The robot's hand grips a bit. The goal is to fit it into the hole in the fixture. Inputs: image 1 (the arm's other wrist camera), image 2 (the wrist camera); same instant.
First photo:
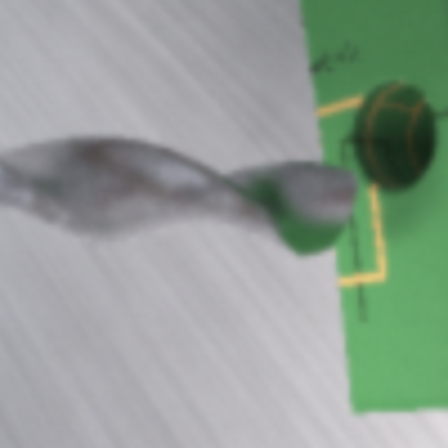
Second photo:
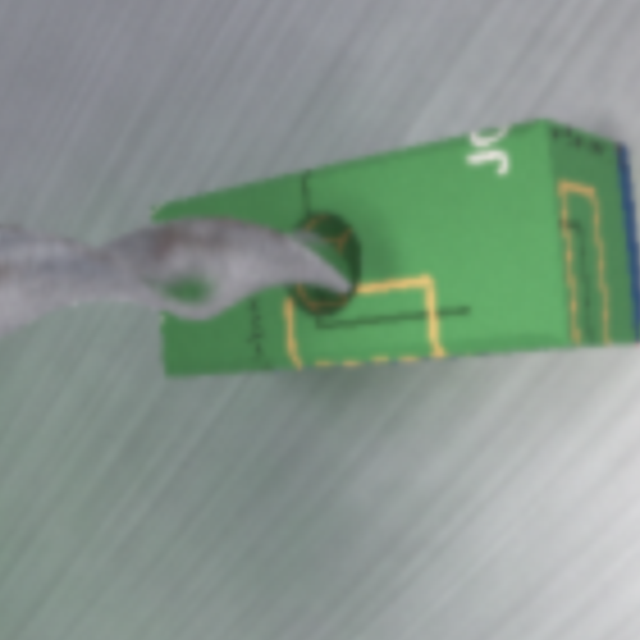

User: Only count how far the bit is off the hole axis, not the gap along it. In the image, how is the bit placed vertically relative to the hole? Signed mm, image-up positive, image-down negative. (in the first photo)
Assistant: -8.8 mm
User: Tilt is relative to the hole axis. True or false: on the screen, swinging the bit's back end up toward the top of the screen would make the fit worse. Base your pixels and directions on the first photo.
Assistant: True
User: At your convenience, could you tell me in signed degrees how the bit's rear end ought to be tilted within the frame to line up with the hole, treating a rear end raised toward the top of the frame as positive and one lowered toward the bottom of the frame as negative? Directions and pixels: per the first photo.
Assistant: -4°
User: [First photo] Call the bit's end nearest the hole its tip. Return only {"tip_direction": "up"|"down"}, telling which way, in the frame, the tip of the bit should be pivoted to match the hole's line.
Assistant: {"tip_direction": "up"}
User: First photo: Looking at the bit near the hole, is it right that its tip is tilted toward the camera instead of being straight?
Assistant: Yes
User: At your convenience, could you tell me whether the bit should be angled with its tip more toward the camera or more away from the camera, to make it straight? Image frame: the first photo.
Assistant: Away
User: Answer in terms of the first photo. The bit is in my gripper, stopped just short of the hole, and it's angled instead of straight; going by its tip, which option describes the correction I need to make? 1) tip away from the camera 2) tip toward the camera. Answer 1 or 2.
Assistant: 1
